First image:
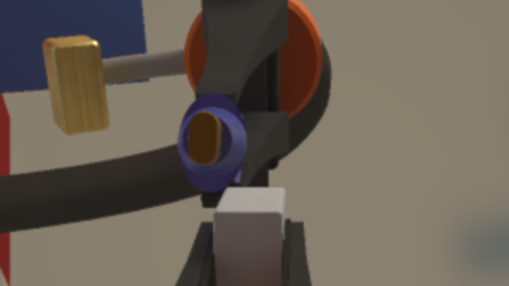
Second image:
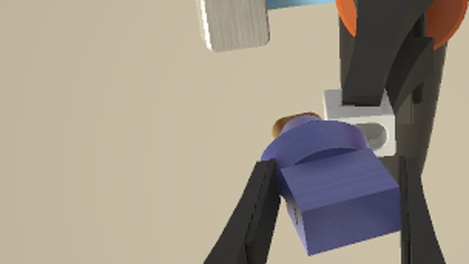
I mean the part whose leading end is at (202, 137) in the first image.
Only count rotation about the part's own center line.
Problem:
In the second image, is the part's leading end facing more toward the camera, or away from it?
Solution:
Away
